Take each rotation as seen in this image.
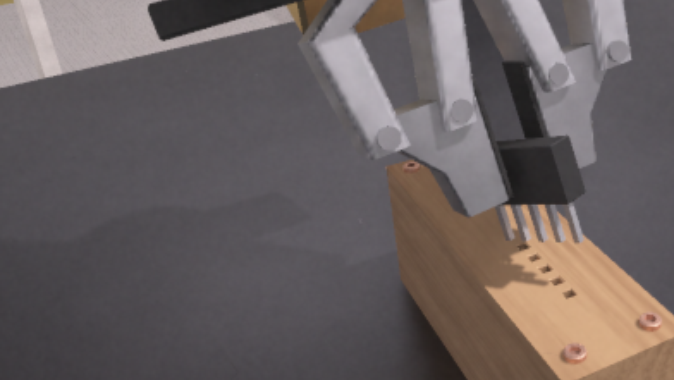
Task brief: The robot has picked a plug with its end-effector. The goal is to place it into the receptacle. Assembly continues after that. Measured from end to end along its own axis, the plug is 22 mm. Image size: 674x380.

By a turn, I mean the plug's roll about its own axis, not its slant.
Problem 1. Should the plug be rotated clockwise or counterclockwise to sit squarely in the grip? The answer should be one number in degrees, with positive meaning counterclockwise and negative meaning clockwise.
-22.6
